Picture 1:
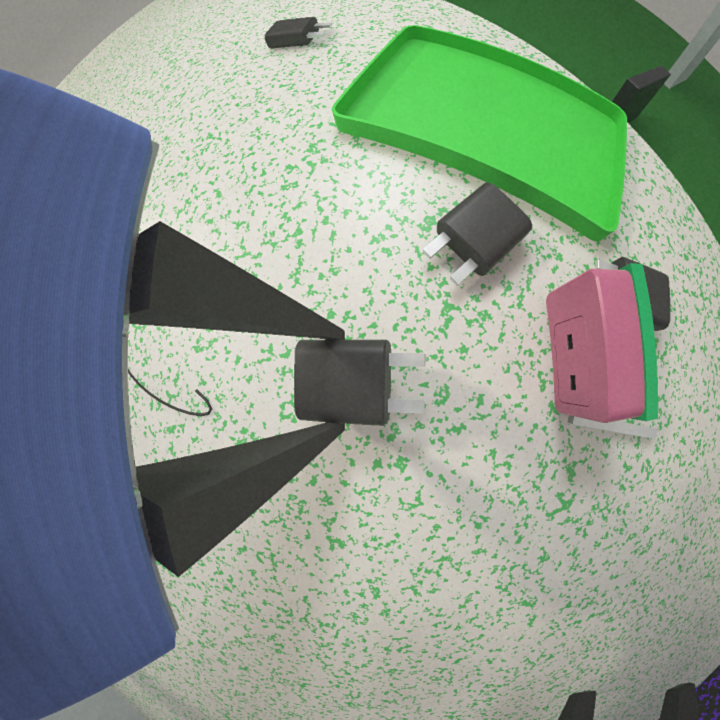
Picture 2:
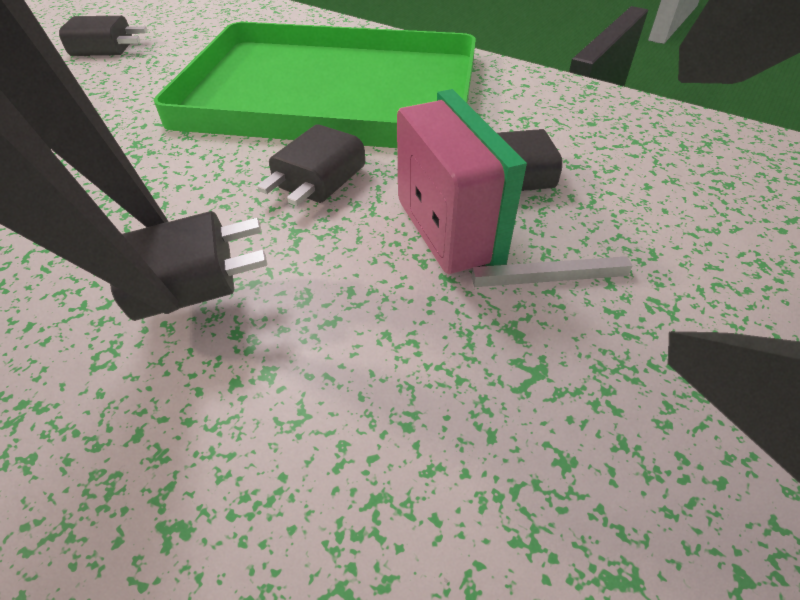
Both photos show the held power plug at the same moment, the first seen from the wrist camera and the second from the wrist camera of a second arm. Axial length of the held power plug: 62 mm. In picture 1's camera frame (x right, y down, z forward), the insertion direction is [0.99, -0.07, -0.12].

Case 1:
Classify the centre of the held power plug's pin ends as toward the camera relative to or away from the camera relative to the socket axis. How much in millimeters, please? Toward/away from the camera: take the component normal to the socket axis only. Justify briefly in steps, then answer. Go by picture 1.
Picture 1: tip at (425, 383), socket at (571, 362)
Picture 2: tip at (262, 240), socket at (426, 206)
Let g be the gap along the axis, d the offset away from picture 1's camera, and s the offset downward in picture 1
s ≈ 4.7 mm
In picture 1 it looks 67.7 mm out along the axis: 0.86 g + 0.51 d - 0.01 s = 67.7
In picture 2 it looks -2.4 mm across the axis (down is positive): 0.78 d + 0.63 s = -2.4
Solving: g = 82.9 mm, d = -6.9 mm
=> toward, 6.9 mm

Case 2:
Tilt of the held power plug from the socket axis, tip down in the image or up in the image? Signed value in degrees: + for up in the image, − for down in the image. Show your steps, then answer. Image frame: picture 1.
Tip at (425, 383)
50 mm back along its center line: (324, 380)
If it were straight, that would be at (321, 389)
The difference has a component of 9.0 px up in the image
At about 2.02 px/mm, that's 9.0 / 2.02 = 4.5 mm
Its rear end leans asin(4.5 / 50) = 5° that way, so its tip points down in the image
=> -5

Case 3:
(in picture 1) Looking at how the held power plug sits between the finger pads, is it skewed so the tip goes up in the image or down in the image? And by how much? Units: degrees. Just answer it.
down, 1°

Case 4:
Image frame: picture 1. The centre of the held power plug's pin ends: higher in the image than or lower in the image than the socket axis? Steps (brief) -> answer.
Tip at (425, 383), socket at (571, 362)
Gap along the axis ≈ 82.9 mm
Pushed straight in, it lands at (578, 370)
Its miss has a component of 8.8 px down in the image
Scale that way ≈ 1.9 px/mm
Offset = 8.8 / 1.9 = 4.6 mm
=> lower

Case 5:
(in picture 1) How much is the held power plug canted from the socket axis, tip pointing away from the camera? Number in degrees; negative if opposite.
-6

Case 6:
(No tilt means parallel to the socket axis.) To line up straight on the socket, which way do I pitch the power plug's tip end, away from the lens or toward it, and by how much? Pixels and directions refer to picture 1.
Away from the lens, 6°
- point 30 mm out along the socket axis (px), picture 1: (523, 366)
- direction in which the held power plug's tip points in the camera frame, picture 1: [0.97, 0.02, -0.22]
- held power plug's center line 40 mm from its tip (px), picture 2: (174, 264)
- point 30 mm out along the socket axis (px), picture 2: (370, 220)
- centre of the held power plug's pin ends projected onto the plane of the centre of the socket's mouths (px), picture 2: (430, 200)

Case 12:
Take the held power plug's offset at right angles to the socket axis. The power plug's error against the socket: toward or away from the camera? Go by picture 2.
Toward
